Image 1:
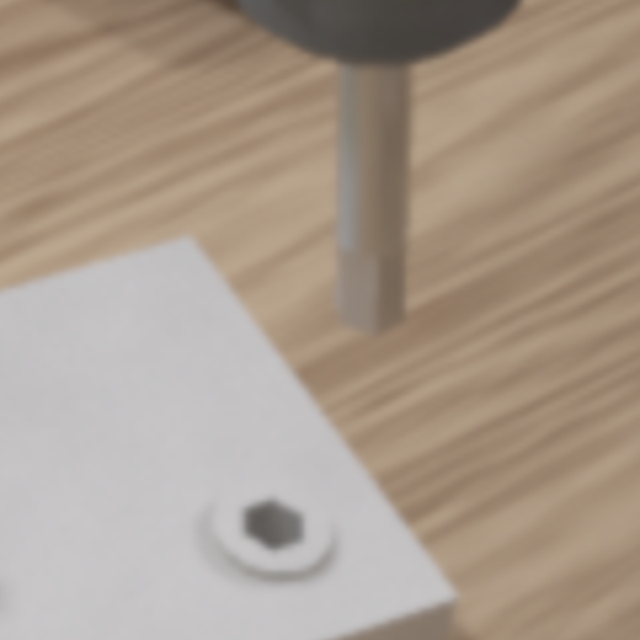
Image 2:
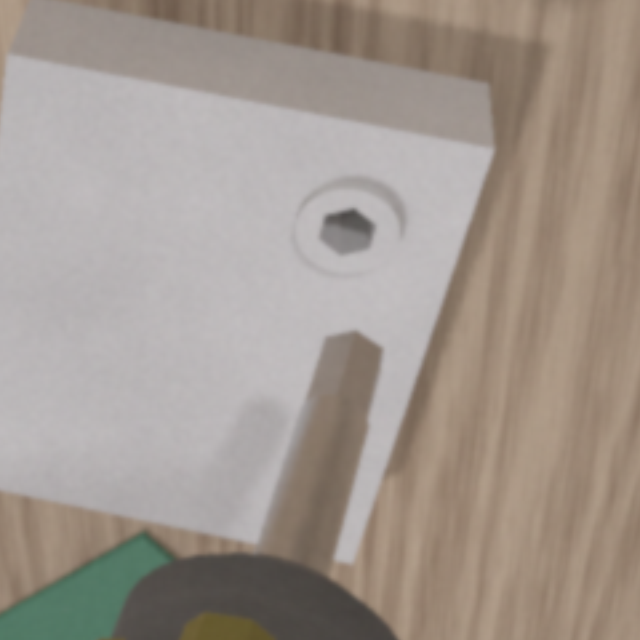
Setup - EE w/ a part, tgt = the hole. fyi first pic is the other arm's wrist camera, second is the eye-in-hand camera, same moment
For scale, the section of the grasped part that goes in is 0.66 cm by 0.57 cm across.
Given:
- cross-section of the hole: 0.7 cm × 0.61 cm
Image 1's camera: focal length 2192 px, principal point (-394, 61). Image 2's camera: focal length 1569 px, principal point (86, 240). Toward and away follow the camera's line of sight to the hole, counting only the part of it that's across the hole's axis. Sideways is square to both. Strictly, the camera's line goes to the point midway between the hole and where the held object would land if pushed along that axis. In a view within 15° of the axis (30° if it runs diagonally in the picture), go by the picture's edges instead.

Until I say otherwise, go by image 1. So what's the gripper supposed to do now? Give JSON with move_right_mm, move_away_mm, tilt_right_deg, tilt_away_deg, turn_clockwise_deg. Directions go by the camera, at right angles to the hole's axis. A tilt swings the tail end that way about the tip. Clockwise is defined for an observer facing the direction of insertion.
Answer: {"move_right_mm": -4.9, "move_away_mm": -4.2, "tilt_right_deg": 8, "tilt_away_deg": -5, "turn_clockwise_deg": 8}
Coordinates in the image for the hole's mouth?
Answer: (272, 524)
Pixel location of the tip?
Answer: (370, 316)
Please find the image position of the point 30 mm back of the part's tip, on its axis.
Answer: (375, 59)
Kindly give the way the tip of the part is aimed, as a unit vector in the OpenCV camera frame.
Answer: [0.17, 0.82, 0.54]
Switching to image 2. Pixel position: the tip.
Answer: (353, 352)
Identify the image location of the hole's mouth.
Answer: (347, 232)
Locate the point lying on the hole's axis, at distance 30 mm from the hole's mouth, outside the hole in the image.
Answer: (339, 404)
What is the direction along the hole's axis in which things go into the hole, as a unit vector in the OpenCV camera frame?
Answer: [0.16, -0.58, 0.80]
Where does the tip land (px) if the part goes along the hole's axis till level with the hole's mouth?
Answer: (359, 186)
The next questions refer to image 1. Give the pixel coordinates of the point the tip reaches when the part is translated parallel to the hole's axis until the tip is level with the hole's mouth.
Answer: (327, 506)
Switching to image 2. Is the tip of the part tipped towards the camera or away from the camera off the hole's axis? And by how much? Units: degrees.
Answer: towards, 1°
